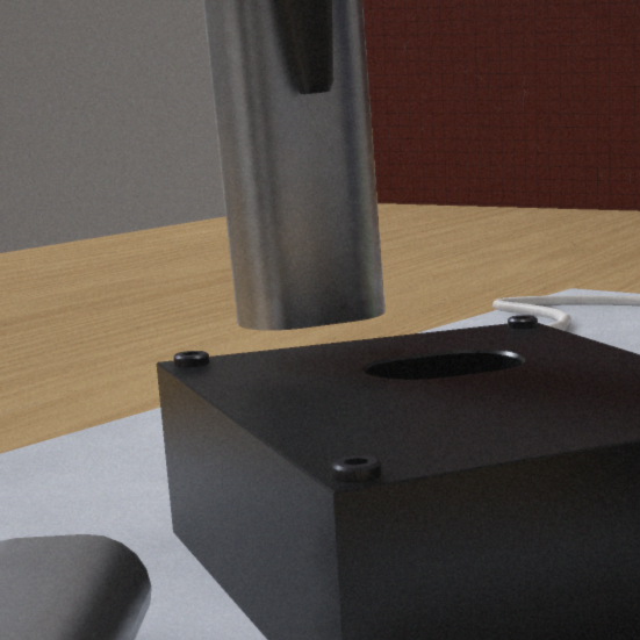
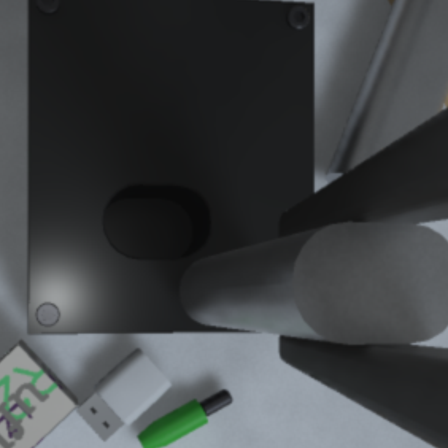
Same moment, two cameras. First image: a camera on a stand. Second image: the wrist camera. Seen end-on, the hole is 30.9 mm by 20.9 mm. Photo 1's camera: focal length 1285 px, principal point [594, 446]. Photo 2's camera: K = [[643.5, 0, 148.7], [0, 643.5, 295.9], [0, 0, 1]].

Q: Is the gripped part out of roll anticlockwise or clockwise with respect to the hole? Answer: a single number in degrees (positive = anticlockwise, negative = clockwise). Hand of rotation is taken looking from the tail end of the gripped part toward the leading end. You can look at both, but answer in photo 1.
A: 0
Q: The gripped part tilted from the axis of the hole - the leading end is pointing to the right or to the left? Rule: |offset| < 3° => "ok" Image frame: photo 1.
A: ok
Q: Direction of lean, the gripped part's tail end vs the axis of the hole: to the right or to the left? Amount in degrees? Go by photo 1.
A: left, 1°
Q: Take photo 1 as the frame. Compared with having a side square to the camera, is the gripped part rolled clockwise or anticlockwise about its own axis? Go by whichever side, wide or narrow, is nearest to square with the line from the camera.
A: anticlockwise
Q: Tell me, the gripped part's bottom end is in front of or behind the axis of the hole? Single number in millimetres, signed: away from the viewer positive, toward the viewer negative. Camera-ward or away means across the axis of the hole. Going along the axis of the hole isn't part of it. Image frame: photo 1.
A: 11.7
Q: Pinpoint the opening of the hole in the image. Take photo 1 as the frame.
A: [445, 363]
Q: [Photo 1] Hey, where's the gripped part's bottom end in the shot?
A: [312, 317]
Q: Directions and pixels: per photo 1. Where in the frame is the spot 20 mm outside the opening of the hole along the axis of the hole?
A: [441, 259]
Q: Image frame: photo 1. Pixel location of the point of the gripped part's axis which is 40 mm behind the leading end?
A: [293, 106]
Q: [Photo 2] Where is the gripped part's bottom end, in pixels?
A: [230, 291]
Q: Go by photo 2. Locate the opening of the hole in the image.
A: [158, 221]
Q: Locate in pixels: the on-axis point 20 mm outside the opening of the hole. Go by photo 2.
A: [171, 211]
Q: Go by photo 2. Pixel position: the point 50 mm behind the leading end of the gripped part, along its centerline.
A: [303, 287]
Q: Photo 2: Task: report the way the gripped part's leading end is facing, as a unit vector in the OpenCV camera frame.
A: [-0.17, 0.01, 0.99]
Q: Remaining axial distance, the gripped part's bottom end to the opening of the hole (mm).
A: 7.8 mm
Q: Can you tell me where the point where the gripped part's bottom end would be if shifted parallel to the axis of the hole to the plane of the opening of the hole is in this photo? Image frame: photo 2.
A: [222, 291]
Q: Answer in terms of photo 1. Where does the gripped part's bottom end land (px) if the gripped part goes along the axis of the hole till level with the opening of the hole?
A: [315, 356]
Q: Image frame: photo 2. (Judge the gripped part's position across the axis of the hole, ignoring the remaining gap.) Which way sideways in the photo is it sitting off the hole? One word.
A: right
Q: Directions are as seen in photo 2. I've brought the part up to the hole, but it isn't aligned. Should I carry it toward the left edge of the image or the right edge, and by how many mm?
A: The left edge, 18.9 mm
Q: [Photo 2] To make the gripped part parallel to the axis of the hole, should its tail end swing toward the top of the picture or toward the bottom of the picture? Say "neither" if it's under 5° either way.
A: neither
